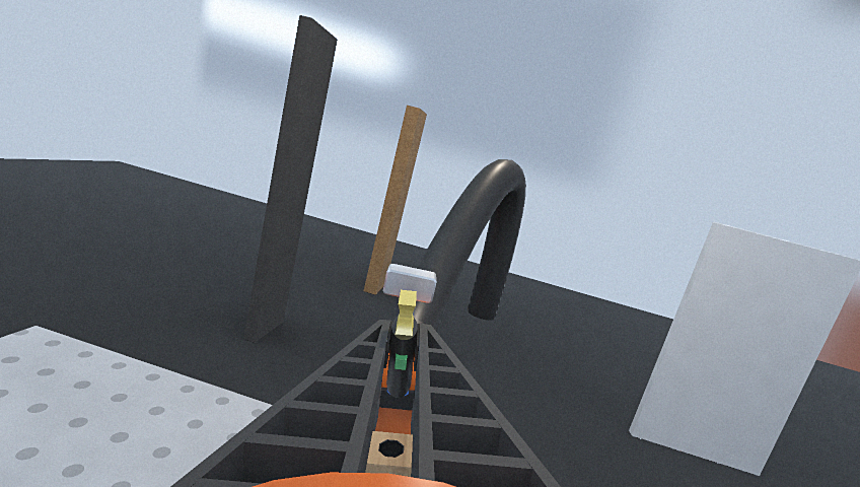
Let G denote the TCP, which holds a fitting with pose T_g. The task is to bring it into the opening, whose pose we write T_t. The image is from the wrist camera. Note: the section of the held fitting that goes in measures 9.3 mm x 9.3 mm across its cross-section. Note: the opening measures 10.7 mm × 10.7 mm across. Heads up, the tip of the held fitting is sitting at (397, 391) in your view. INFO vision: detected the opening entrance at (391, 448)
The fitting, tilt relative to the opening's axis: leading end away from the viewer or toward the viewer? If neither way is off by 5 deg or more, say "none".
none
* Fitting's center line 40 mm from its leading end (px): (407, 303)
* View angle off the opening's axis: 52 deg
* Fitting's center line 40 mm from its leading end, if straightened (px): (407, 303)
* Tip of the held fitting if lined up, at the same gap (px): (397, 391)
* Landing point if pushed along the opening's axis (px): (391, 447)
